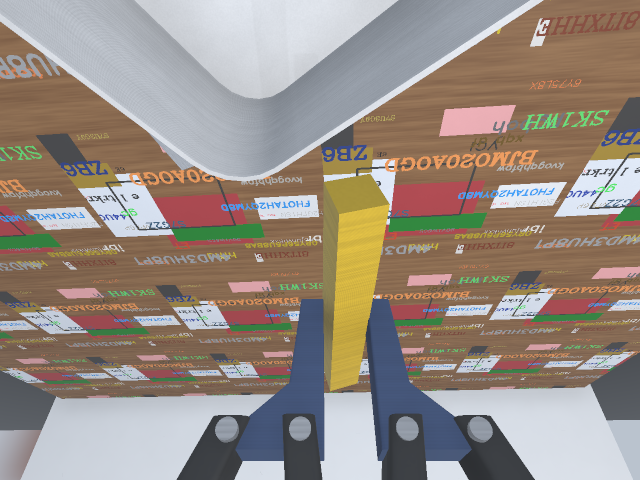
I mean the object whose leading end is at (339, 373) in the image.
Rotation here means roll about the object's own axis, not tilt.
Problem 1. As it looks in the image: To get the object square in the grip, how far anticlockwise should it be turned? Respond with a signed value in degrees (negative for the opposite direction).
-16

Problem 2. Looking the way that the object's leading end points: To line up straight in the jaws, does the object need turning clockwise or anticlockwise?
Clockwise
